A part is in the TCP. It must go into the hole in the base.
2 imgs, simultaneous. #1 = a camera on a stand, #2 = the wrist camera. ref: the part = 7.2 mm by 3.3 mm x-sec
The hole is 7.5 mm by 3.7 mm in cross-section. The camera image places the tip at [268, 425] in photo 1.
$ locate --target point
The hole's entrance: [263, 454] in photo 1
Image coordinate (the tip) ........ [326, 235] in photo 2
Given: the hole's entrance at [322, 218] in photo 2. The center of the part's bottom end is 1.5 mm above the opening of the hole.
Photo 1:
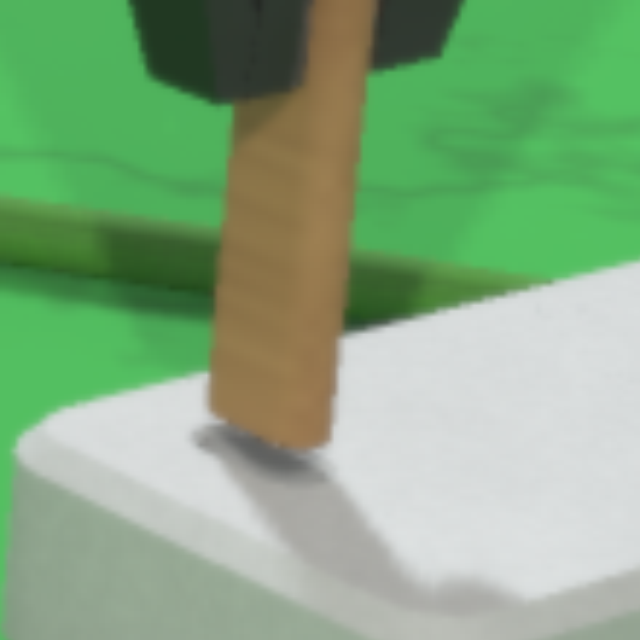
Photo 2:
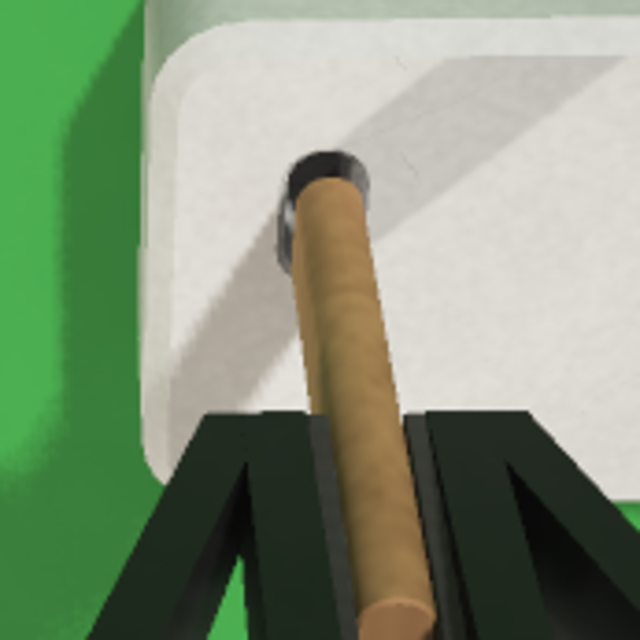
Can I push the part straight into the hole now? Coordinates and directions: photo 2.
Yes. It's lined up and straight, so guide it straight in.
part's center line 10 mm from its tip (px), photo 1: [286, 227]
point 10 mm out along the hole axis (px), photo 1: [282, 257]
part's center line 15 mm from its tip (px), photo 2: [355, 421]
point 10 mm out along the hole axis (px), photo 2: [340, 336]
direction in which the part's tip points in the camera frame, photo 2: [0.02, -0.64, 0.77]
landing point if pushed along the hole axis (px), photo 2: [323, 218]
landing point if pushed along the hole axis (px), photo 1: [265, 454]
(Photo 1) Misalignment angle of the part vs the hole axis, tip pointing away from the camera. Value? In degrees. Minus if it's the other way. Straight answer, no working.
0
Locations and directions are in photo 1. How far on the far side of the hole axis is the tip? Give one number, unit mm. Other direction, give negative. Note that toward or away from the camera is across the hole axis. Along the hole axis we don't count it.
0.0
